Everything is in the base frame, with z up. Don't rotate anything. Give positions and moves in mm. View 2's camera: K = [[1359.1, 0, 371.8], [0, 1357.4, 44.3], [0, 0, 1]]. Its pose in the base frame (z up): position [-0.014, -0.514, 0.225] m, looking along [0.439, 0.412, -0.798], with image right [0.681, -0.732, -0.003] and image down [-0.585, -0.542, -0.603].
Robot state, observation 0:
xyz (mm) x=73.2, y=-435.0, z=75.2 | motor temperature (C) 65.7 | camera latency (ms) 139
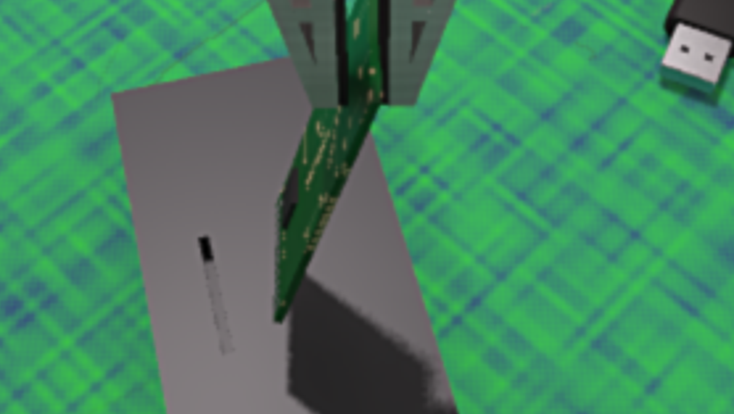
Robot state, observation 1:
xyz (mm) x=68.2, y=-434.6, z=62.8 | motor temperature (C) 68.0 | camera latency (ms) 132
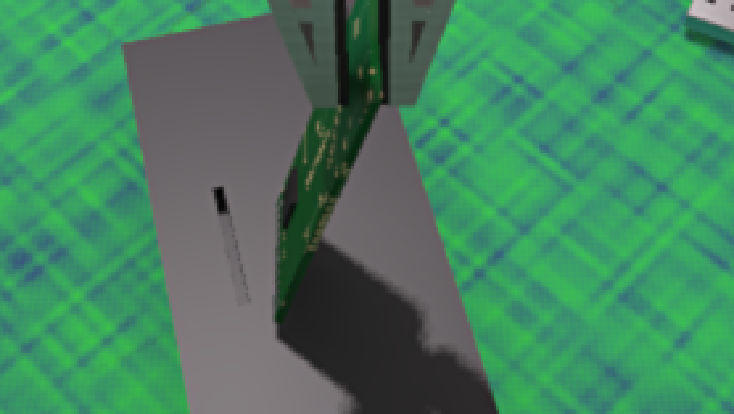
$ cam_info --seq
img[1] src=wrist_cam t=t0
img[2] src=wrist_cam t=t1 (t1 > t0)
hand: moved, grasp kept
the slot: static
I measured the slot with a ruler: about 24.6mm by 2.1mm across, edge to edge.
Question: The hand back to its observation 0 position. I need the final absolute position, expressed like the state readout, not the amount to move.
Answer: x=73.2, y=-435.0, z=75.2
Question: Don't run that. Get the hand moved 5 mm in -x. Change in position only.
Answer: x=-5.0, y=0.0, z=0.0
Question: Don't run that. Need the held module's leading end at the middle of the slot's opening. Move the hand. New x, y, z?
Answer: x=65.6, y=-424.7, z=60.3
